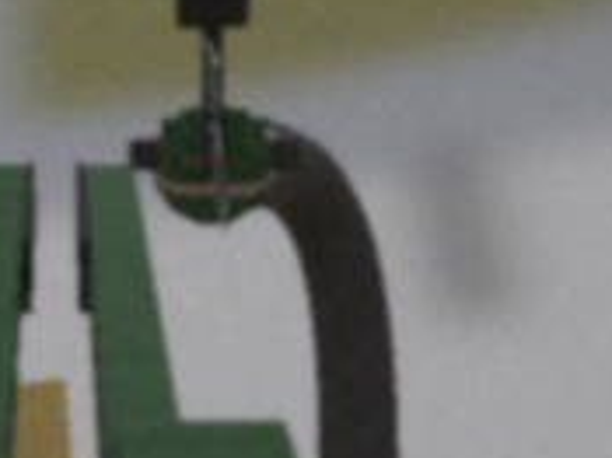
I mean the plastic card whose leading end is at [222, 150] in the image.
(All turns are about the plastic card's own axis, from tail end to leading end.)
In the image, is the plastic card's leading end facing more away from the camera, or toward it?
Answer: toward
